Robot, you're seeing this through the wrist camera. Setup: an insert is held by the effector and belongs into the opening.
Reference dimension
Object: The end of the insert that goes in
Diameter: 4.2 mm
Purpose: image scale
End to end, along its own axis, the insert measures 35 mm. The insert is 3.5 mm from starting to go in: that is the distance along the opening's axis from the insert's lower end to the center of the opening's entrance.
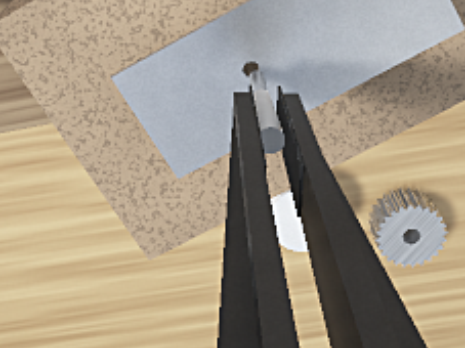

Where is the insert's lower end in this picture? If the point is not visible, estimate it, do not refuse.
(256, 77)

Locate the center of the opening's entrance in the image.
(251, 69)

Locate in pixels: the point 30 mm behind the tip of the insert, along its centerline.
(268, 129)

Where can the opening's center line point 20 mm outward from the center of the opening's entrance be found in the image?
(257, 101)

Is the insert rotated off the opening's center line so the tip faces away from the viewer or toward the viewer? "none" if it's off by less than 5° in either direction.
none
